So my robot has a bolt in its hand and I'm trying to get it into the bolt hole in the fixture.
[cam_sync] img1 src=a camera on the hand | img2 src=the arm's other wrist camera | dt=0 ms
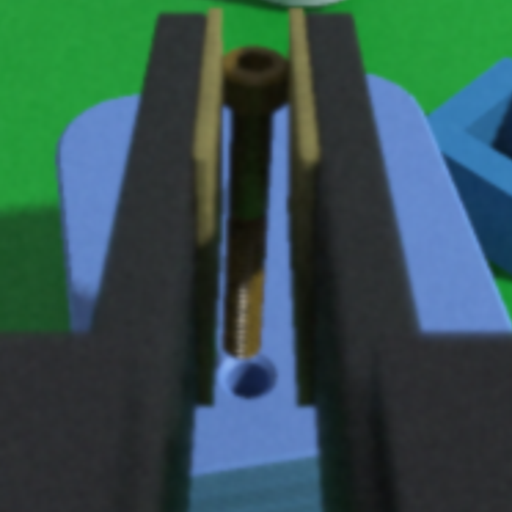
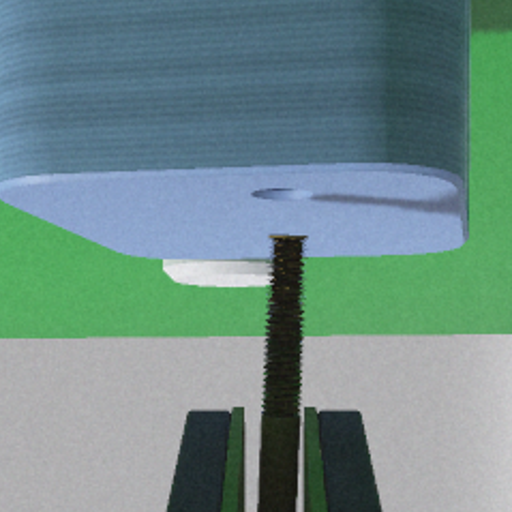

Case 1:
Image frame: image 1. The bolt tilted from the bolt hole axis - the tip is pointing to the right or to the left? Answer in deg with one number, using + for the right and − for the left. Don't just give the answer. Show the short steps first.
Tip at (241, 346)
30 mm back along its center line: (253, 88)
If it were straight, that would be at (239, 121)
The difference has a component of 14.3 px to the right
At about 11.81 px/mm, that's 14.3 / 11.81 = 1.2 mm
Its back end leans asin(1.2 / 30) = 2° that way, so its tip points to the left
Answer: -2

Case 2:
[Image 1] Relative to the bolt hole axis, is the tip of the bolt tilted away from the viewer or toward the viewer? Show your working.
If it were straight, the bolt would be seen about 38° from end-on
It's seen about 46° from end-on
Its back end leans 46 - 38 = 8° away from the viewer, so its tip points toward the viewer
Answer: toward

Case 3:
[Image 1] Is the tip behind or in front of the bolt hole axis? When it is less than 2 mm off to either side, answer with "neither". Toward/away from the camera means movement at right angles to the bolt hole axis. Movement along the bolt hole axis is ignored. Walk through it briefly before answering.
Image 1: tip at (241, 346), bolt hole at (247, 375)
Image 2: tip at (288, 235), bolt hole at (282, 194)
Let g be the gap along the axis, d the offset away from image 1's camera, and s the offset to the right in image 1
s ≈ -0.6 mm
In image 1 it looks 2.8 mm out along the axis: 0.59 g + 0.81 d = 2.8
In image 2 it looks 3.8 mm out along the axis: 0.98 g + 0.19 d = 3.8
Solving: g = 3.7 mm, d = 0.7 mm
Answer: neither
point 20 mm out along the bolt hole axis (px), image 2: (281, 406)
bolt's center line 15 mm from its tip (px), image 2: (281, 391)
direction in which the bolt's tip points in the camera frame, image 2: [0.04, -0.98, -0.17]
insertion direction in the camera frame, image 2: [0.00, -1.00, -0.02]
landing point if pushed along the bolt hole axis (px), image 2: (288, 195)
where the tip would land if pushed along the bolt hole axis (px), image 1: (241, 369)

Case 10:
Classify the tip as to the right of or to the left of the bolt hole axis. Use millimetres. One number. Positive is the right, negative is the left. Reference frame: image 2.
0.6

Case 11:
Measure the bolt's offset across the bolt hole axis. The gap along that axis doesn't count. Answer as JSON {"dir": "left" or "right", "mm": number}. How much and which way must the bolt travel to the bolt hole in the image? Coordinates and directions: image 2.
{"dir": "left", "mm": 0.6}
